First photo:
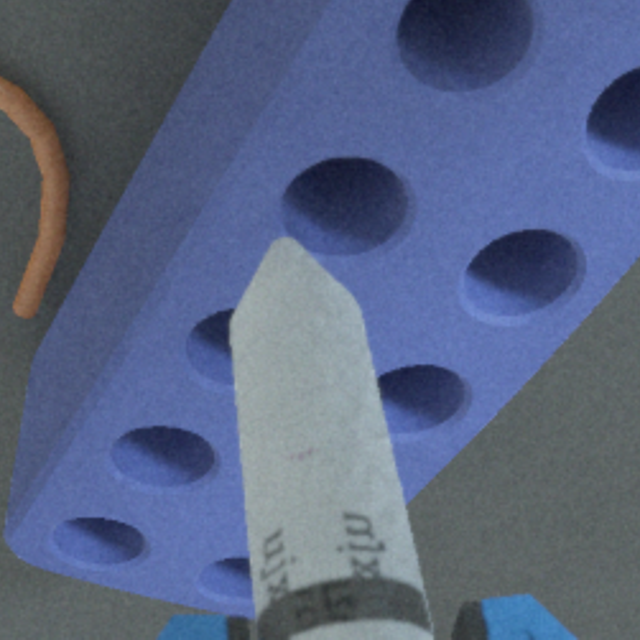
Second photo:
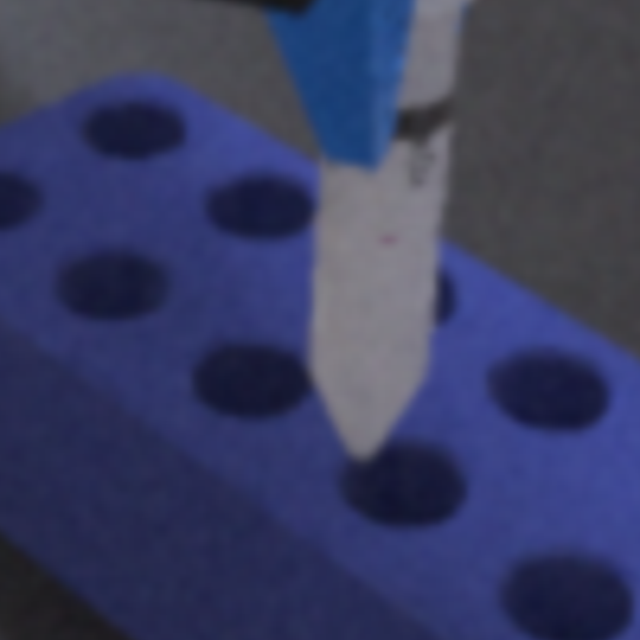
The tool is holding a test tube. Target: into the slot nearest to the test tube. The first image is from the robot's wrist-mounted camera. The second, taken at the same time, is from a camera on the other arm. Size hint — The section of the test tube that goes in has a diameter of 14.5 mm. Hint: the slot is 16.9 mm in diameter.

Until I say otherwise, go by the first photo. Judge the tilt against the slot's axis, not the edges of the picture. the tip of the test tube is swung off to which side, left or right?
left
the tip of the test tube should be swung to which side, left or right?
right
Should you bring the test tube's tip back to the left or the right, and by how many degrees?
The right, 2°
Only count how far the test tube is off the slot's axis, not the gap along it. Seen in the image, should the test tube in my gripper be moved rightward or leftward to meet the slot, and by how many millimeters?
Rightward, 8 mm
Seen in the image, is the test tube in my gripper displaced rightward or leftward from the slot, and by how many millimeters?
Leftward, 8 mm
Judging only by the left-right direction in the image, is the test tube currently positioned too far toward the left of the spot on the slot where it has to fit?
Yes
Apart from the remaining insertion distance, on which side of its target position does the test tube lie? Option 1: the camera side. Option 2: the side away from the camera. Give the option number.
1
